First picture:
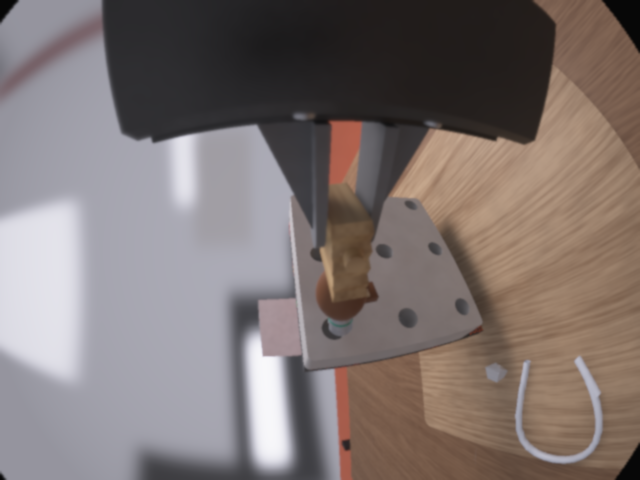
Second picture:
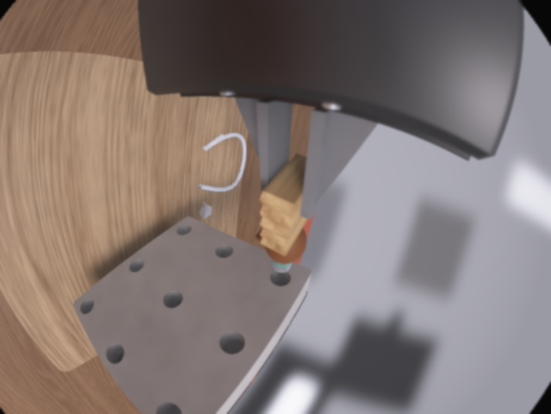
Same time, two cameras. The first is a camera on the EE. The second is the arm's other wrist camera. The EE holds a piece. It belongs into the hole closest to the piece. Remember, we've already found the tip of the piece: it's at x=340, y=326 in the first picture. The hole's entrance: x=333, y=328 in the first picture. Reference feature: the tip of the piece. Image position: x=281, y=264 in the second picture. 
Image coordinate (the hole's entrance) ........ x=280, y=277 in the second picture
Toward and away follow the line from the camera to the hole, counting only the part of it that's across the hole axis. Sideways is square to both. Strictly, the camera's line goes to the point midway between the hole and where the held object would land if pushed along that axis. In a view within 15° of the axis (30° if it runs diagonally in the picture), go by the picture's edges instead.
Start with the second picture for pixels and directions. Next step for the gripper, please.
Swing the piece's back end 2° left and 15° farther from the camera, pivoting on its tip. Shift the piece 3.9 mm closer to the camera. Then push it straight in.
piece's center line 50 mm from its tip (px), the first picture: x=341, y=271
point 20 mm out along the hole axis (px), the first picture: x=339, y=317
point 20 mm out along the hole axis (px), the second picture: x=281, y=261
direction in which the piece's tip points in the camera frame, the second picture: [-0.02, 0.65, 0.76]
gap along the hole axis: 12.3 mm
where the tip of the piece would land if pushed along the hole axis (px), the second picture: x=280, y=274
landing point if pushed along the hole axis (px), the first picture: x=337, y=332
